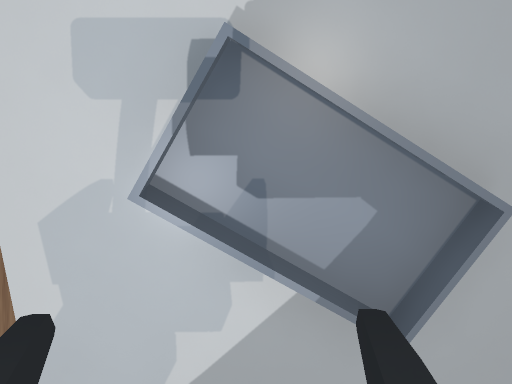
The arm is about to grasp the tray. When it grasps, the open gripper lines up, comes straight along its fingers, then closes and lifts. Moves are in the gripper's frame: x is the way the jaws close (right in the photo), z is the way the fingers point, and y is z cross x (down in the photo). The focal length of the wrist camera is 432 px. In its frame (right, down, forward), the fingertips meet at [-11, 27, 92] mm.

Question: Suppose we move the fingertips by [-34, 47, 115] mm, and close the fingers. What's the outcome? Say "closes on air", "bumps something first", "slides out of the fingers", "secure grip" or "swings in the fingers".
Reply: secure grip

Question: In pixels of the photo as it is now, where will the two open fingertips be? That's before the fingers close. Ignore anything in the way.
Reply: [96, 190] and [228, 189]

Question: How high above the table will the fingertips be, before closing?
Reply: 9 mm

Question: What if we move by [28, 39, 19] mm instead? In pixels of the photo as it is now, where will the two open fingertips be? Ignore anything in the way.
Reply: [205, 349] and [419, 345]

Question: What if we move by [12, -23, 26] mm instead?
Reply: [117, 162] and [399, 159]

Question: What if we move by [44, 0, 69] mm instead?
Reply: [255, 154] and [444, 151]
